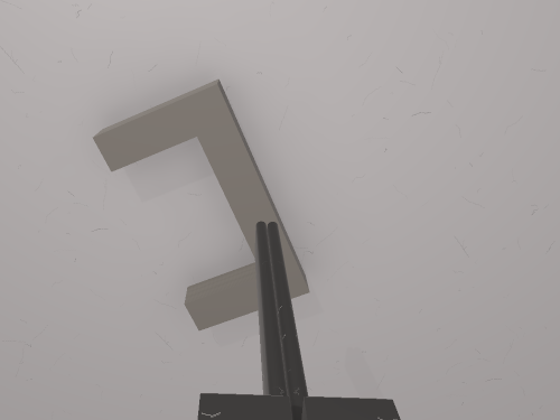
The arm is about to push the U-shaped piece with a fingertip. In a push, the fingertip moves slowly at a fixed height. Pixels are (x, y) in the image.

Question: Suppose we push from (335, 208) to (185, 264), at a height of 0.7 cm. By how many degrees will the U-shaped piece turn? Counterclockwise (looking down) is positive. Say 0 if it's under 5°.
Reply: -41
